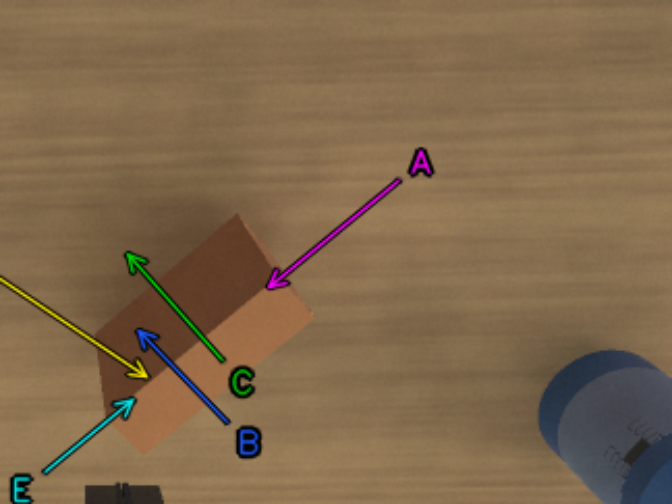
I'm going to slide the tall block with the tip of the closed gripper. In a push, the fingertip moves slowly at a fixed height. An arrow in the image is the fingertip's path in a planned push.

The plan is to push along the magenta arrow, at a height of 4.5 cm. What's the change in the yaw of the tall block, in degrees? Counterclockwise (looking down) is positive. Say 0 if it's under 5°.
0

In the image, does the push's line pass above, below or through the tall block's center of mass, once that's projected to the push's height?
Through it

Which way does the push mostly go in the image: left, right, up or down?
left

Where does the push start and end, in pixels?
From (398, 180) to (269, 287)
